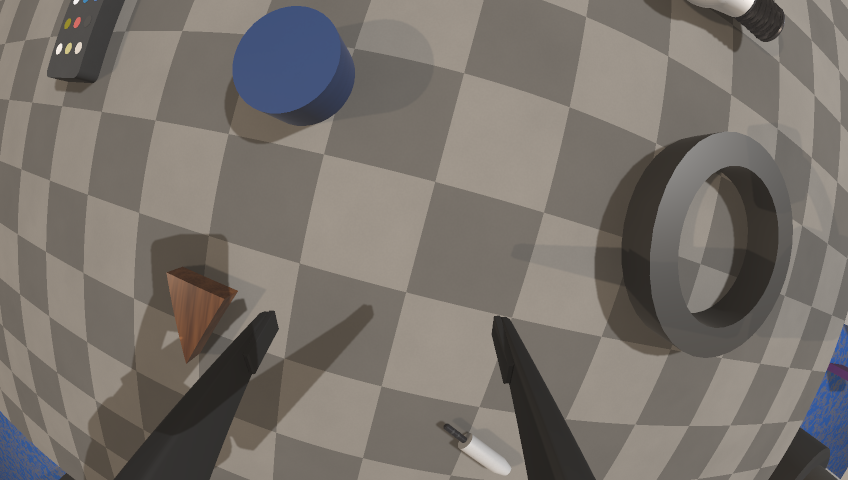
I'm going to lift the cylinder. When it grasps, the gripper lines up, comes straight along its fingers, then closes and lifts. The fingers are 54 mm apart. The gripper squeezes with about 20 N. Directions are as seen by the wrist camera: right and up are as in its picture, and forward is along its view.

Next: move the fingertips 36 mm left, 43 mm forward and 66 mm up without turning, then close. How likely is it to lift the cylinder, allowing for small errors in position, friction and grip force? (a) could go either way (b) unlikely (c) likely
b

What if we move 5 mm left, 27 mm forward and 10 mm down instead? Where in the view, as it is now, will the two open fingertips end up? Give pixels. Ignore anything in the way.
(296, 330) and (461, 335)

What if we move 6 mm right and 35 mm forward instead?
(331, 299) and (490, 301)

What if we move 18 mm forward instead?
(299, 307) and (481, 310)

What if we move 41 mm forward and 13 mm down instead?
(321, 330) and (470, 333)

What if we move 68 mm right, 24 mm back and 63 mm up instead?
(575, 33) and (749, 79)

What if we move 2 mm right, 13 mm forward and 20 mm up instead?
(299, 240) and (491, 241)
